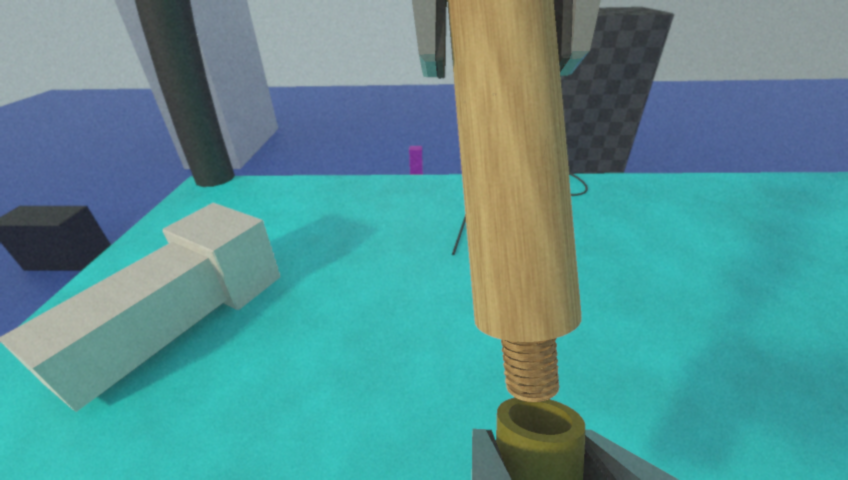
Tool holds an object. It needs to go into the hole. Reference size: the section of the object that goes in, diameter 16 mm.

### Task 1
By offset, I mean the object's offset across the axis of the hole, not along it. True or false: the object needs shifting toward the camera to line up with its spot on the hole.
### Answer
True
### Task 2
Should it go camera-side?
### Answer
Yes.
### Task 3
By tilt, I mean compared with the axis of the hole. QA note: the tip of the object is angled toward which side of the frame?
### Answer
Right
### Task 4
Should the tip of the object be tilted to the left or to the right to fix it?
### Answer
The tip should be tilted to the left.
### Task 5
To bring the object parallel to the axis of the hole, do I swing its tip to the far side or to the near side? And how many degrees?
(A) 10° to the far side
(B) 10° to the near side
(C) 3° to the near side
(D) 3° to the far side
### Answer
B
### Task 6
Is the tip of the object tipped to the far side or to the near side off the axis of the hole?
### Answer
far side
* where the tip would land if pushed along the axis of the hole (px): (531, 403)
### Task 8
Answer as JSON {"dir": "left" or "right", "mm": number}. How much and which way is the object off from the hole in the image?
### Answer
{"dir": "left", "mm": 2}
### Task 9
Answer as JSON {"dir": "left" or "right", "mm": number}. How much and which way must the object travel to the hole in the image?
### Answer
{"dir": "right", "mm": 2}
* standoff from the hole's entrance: 5 mm
